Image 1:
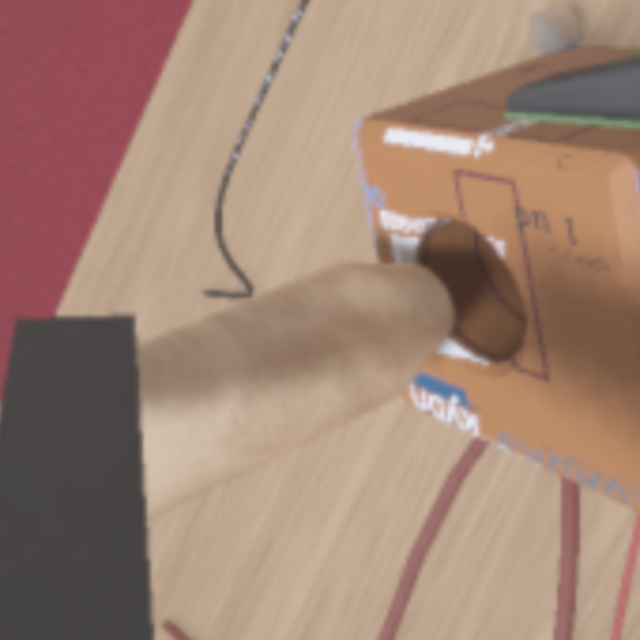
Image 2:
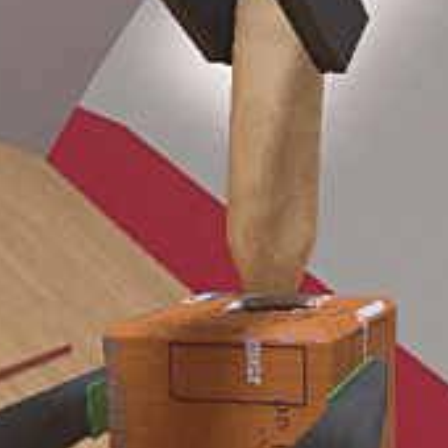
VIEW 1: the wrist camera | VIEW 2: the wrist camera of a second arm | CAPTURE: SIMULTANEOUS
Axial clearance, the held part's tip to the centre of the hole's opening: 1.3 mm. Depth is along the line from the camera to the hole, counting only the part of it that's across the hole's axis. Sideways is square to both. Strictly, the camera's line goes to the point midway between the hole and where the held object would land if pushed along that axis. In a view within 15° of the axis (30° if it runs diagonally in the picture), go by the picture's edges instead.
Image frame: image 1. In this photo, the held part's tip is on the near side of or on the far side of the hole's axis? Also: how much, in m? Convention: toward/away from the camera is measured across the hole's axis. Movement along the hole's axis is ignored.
Far side, 0.006 m

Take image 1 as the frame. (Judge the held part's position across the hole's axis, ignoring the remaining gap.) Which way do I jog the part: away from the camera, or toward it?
toward
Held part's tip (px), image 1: (426, 301)
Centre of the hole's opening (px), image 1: (460, 293)
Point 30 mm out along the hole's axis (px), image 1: (270, 380)
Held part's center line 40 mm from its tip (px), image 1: (168, 417)
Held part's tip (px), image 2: (271, 293)
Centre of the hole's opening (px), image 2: (270, 303)
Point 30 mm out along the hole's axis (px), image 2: (273, 146)
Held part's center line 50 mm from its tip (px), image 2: (280, 39)
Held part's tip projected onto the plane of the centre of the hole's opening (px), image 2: (271, 300)
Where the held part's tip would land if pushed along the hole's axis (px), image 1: (433, 297)
